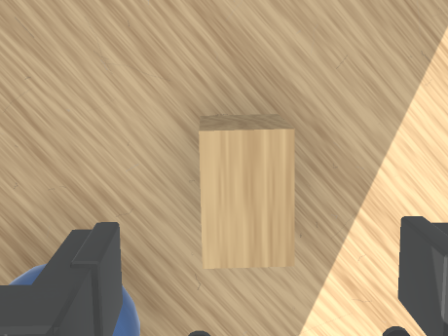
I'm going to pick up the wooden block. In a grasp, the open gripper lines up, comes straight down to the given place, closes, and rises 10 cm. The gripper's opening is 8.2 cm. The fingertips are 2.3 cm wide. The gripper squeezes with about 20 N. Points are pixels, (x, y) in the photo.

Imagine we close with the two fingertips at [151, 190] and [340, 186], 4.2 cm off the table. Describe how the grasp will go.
It's held firmly, and lifts cleanly.
